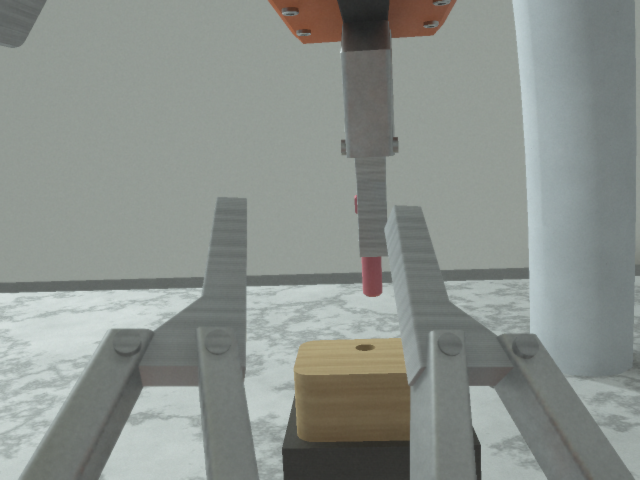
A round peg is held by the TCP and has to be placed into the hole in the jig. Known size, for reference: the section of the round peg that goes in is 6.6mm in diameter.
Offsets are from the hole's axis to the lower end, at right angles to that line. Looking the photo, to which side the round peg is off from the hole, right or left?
Right
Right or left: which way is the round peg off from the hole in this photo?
It's off to the right.
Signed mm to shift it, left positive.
3.2 mm
